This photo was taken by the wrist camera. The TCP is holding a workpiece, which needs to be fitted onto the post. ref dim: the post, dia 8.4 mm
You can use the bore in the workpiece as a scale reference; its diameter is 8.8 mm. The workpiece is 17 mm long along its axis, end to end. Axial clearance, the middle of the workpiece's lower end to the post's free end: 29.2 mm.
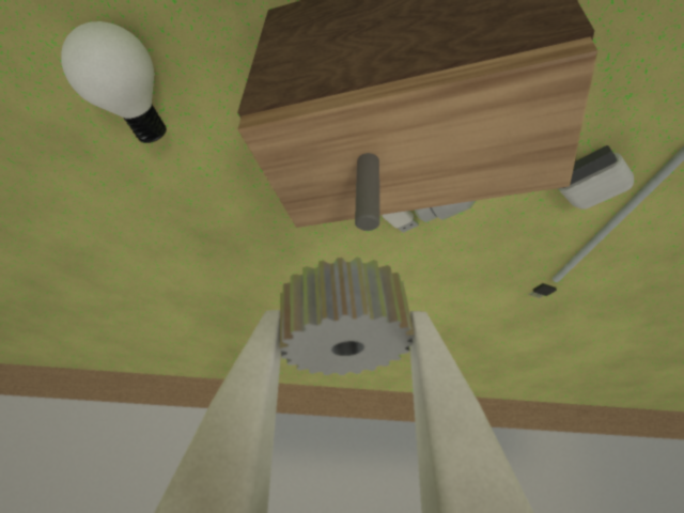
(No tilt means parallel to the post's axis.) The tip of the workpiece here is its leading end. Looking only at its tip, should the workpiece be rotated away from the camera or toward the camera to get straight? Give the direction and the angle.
Toward the camera, 3°
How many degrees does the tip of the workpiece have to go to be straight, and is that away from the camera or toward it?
3°, toward the camera
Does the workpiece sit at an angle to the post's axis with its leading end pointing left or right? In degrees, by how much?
left, 7°
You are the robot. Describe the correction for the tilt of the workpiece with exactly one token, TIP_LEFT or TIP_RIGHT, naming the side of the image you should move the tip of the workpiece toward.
TIP_RIGHT
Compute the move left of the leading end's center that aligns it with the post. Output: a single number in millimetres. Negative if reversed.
-7
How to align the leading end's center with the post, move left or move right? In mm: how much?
right, 7 mm
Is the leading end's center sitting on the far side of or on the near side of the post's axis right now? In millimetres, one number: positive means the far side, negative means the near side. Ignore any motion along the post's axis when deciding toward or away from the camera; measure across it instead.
-4
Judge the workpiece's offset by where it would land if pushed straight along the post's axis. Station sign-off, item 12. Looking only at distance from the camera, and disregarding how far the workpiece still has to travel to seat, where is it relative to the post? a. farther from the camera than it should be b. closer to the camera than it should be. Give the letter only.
b
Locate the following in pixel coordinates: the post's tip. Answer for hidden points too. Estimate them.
(367, 224)
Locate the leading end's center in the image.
(342, 294)
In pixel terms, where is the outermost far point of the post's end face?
(366, 231)
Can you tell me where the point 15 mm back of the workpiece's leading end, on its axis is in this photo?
(347, 343)
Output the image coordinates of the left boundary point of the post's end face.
(356, 224)
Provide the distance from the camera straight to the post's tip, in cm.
13.9 cm
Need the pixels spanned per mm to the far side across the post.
1.9
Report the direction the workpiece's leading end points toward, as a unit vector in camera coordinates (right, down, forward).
[-0.09, -0.79, 0.60]
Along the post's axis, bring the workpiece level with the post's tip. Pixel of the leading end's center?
(346, 216)
